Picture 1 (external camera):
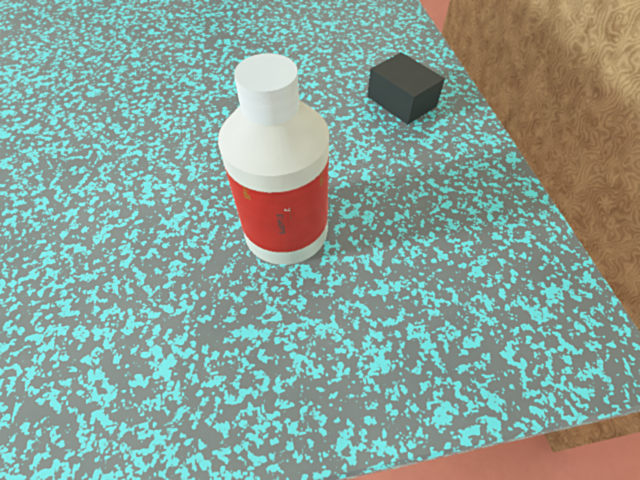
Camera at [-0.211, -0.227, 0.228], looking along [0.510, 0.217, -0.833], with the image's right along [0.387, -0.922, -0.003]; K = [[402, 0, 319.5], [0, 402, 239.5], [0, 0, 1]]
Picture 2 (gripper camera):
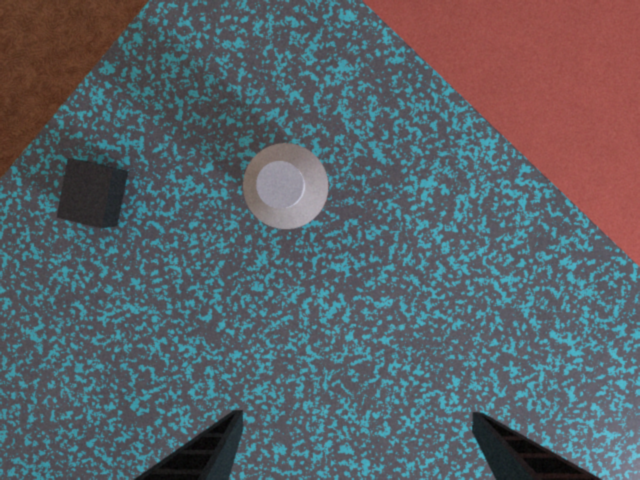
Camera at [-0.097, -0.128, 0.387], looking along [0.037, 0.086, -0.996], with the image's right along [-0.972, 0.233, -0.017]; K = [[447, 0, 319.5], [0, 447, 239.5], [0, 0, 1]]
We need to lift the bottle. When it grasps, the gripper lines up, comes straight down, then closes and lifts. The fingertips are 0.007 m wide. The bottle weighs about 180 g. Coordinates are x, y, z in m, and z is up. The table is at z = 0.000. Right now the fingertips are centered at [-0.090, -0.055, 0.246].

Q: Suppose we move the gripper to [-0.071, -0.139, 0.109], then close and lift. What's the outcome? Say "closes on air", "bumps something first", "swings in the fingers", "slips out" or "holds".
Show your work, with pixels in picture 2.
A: Open fingertips: [221, 190] and [342, 190]
Their height above the table: 0.109 m
Way in: clear.
The fingers overlap it by 0.012 m from their tips.
Width at the pads: 0.027 m
Once gripped, the pads press on it head-on.
Weight: about 180 g
Center of mass: [289, 187], 0.003 m horizontally from the middle of where it's gripped
The pads can hold that.
Answer: holds

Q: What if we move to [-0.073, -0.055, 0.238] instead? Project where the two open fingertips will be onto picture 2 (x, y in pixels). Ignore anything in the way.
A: [200, 418] and [416, 420]
